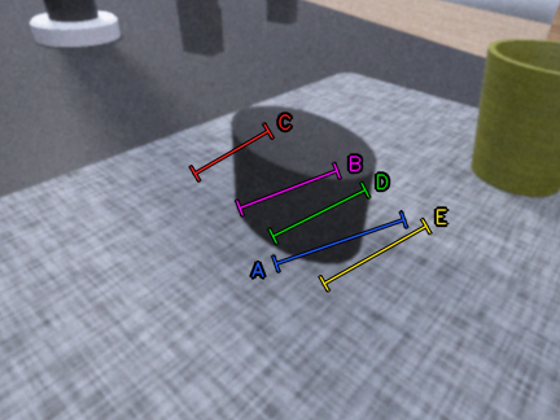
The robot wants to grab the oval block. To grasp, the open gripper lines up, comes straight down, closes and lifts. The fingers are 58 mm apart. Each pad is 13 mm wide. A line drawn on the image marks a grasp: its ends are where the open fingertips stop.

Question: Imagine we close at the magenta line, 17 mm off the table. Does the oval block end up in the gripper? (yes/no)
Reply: yes
